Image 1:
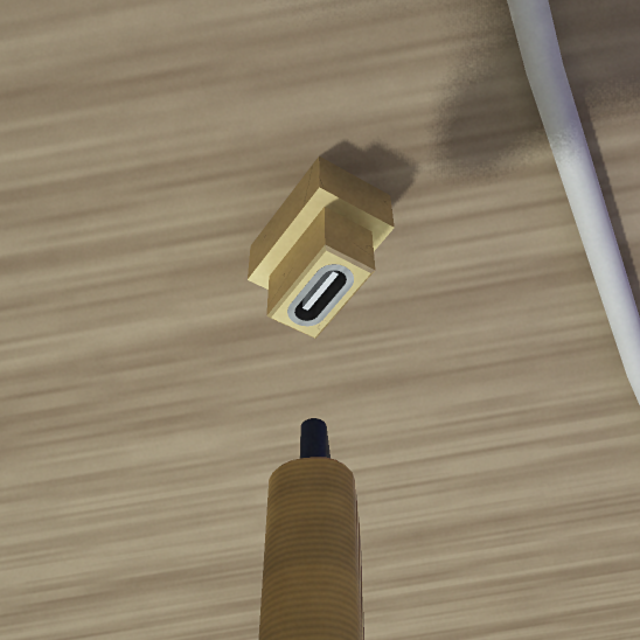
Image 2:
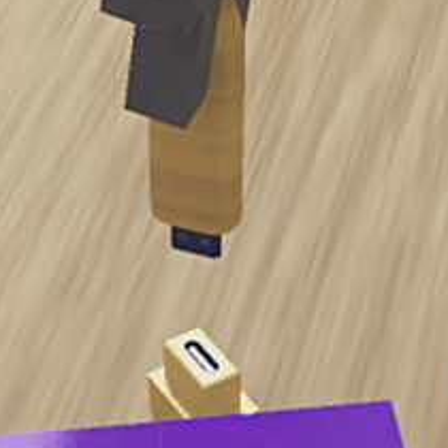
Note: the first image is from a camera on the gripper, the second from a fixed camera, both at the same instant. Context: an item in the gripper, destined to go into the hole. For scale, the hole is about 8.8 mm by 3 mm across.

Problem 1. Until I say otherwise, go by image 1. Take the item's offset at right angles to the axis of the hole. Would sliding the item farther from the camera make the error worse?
Yes
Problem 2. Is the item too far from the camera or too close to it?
Too far from the camera, by 1 mm.
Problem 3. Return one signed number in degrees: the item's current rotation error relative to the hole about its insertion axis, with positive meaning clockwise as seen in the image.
-38
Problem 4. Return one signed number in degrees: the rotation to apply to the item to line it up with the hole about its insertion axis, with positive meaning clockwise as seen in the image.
38
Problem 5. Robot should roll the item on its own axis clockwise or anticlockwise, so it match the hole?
clockwise
